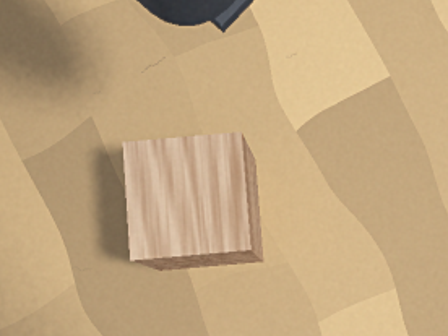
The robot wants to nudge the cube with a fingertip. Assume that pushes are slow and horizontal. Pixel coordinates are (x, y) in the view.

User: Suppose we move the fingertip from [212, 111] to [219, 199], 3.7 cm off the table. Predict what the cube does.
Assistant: It slides, and turns clockwise by about 45° (seen from above).
